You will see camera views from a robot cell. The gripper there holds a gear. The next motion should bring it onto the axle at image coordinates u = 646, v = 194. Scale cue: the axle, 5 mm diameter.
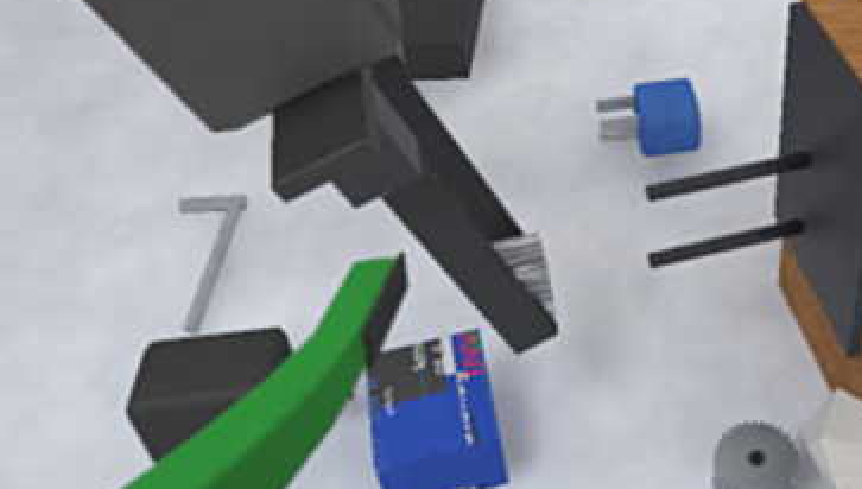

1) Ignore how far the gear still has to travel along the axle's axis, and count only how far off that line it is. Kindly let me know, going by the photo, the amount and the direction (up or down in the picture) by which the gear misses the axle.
Down, 16 mm

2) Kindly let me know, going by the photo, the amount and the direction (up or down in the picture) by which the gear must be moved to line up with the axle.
Up, 16 mm

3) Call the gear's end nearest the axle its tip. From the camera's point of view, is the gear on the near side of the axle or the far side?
The far side.
